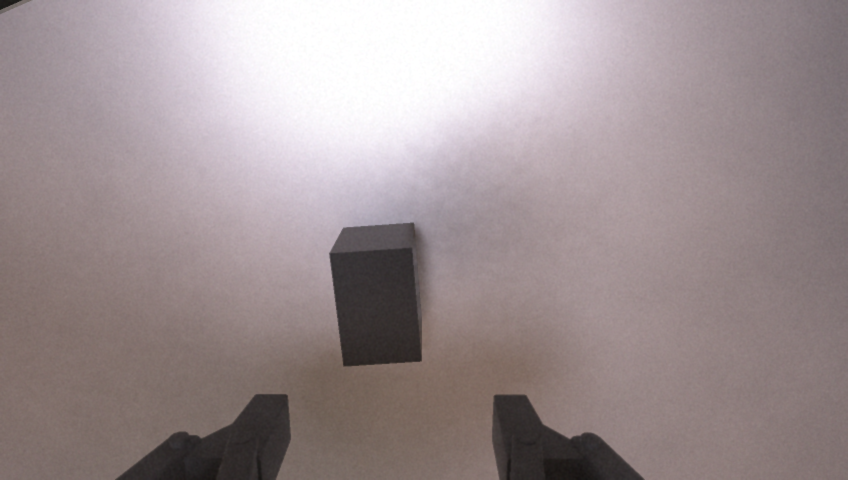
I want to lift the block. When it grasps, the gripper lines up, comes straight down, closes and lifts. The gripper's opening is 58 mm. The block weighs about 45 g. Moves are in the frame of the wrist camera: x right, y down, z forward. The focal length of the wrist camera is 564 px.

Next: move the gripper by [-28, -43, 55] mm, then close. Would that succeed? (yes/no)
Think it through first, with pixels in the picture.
Open fingertips: [250, 259] and [402, 259]
Their height above the table: 25 mm
Way in: a finger hits the block at [412, 248].
Answer: no

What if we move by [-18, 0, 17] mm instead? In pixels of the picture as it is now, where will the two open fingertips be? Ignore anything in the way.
[246, 400] and [430, 401]
